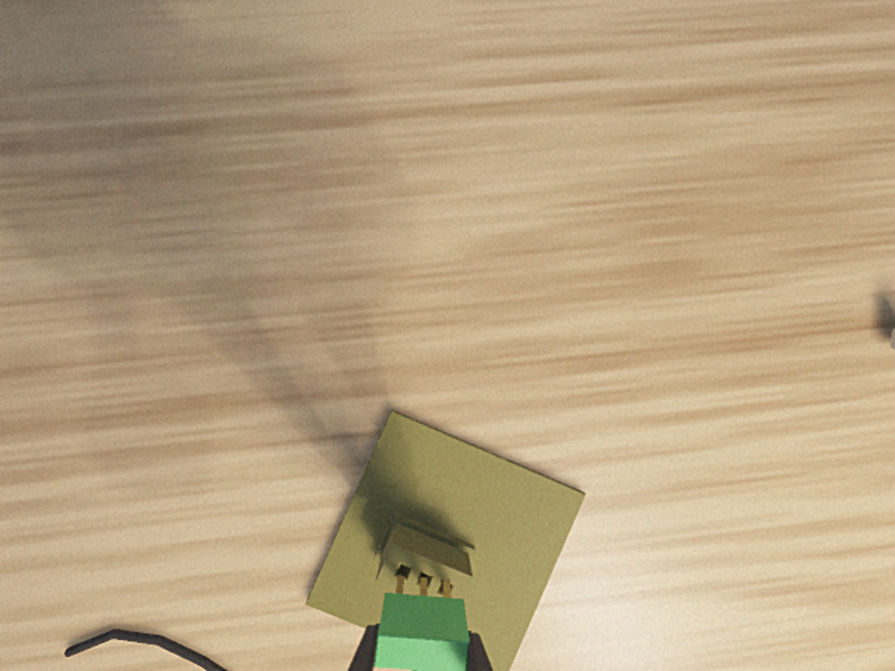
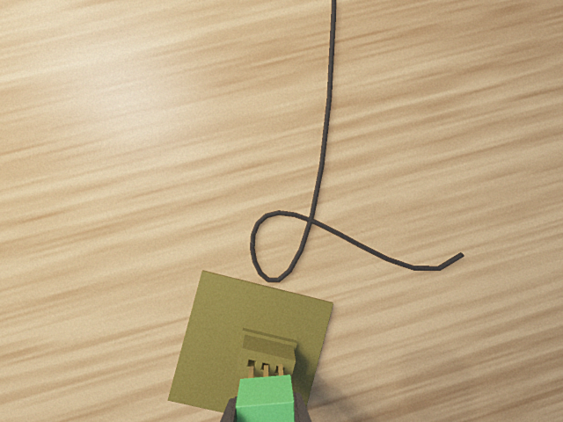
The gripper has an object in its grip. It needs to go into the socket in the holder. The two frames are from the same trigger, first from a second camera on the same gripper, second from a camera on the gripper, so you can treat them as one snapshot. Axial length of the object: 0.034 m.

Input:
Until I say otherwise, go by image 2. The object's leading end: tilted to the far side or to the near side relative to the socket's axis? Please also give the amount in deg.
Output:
0°
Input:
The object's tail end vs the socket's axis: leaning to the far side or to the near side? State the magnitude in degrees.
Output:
0°
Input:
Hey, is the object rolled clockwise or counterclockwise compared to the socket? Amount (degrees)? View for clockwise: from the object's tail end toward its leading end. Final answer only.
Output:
17° counterclockwise
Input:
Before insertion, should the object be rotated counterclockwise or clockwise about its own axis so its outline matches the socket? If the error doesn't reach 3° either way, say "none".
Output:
clockwise
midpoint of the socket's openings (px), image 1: (424, 580)
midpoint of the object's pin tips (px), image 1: (423, 580)
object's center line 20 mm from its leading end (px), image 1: (422, 620)
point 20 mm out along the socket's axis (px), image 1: (423, 619)
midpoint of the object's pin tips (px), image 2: (266, 367)
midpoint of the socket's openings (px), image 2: (265, 367)
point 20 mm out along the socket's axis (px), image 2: (265, 392)
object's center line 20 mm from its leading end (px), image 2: (265, 392)
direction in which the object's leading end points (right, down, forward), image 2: [-0.05, -0.01, 1.00]
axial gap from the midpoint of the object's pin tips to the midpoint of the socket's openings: 0.2 mm
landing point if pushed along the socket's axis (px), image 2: (266, 367)
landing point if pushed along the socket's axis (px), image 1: (423, 580)
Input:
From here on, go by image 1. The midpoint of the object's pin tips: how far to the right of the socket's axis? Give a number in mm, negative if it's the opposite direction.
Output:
-0.3
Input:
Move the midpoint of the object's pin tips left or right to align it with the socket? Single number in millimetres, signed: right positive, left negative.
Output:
+0.3
